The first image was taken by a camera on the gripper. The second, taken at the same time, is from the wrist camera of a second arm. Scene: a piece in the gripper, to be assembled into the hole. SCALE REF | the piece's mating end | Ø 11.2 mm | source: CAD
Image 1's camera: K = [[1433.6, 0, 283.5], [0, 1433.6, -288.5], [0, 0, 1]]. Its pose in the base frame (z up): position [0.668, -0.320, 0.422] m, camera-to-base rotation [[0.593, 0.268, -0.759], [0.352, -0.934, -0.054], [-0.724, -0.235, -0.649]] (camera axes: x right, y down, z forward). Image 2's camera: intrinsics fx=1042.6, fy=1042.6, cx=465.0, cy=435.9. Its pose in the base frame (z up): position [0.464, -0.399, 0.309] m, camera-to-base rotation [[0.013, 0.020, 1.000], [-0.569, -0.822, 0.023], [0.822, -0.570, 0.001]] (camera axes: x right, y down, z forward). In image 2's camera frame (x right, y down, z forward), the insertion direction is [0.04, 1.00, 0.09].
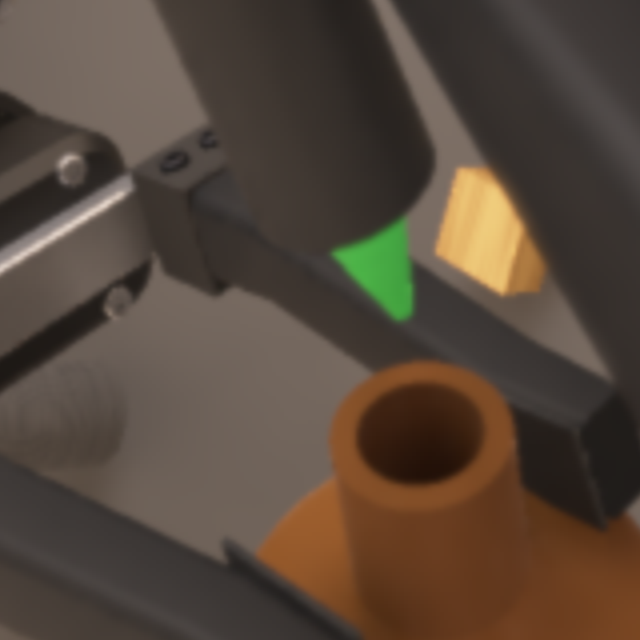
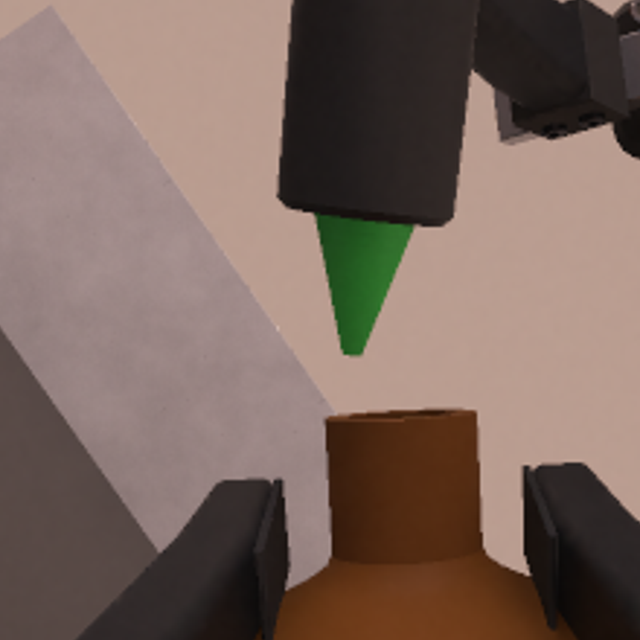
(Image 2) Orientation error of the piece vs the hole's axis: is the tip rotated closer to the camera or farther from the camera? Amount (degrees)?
10° farther
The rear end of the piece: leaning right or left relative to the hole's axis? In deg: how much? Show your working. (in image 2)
Tip at (351, 354)
30 mm back along its center line: (379, 74)
If it were straight, that would be at (337, 80)
The difference has a component of 41.6 px right
At about 9.33 px/mm, that's 41.6 / 9.33 = 4.5 mm
Its rear end leans asin(4.5 / 30) = 9° that way, so its tip points left
=> 9° right
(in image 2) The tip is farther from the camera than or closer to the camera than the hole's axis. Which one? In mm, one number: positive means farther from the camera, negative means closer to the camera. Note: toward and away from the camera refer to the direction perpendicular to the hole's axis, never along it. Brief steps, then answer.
Image 2: tip at (351, 354), hole at (401, 414)
Image 1: tip at (402, 311), hole at (420, 431)
Let g be the gap along the axis, d the offset away from image 2's camera, and s the offset to the right in image 2
s ≈ -5.3 mm
In image 2 it looks 7.0 mm out along the axis: 1.0 g + 0.06 d = 7.0
In image 1 it looks 0.1 mm across the axis (right is positive): 0.64 d - 0.77 s = 0.1
Solving: g = 7.4 mm, d = -6.2 mm
=> -6.2
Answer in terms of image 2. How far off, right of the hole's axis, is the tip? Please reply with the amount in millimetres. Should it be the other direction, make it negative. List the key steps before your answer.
Tip at (351, 354), hole at (401, 414)
Gap along the axis ≈ 7.4 mm
Pushed straight in, it lands at (355, 420)
Its miss has a component of 46.1 px left
Scale that way ≈ 8.64 px/mm
Offset = 46.1 / 8.64 = 5.3 mm
=> -5.3
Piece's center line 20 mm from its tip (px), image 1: (331, 152)
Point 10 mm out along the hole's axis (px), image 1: (407, 350)
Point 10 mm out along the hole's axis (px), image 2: (397, 330)
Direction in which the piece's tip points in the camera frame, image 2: [-0.12, 0.96, 0.24]
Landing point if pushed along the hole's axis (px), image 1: (411, 369)
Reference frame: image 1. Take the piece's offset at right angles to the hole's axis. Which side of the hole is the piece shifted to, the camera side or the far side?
The far side, 8.3 mm.
